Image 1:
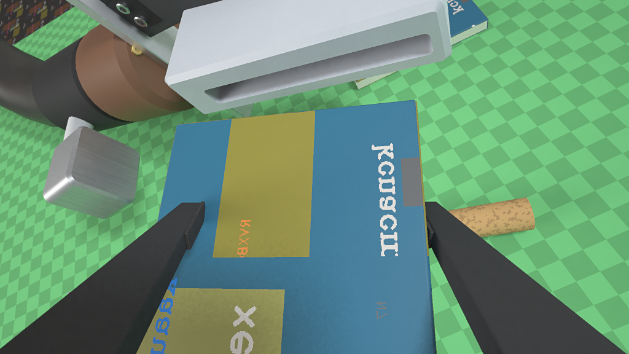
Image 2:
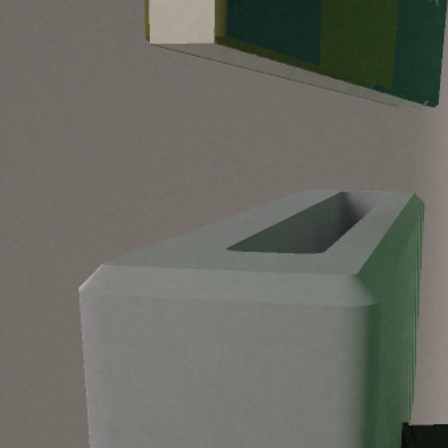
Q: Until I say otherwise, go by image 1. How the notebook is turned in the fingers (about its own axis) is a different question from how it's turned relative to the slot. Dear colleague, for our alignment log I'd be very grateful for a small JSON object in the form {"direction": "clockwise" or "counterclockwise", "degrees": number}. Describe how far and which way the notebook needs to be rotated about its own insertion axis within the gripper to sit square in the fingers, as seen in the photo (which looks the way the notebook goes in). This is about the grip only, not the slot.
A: {"direction": "clockwise", "degrees": 15}

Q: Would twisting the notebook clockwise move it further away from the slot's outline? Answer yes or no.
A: Yes

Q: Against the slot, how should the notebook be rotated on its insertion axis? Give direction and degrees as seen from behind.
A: Anticlockwise 11°

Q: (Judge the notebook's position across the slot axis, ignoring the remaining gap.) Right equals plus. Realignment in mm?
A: 4 mm

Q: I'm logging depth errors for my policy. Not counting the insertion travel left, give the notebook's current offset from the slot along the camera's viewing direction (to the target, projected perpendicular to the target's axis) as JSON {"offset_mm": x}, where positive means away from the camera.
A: {"offset_mm": 4}

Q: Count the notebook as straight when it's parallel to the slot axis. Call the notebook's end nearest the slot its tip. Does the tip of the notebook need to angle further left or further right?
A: Further right

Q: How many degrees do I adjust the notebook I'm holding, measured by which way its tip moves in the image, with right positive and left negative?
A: 2°

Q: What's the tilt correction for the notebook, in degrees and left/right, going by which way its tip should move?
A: 2° right
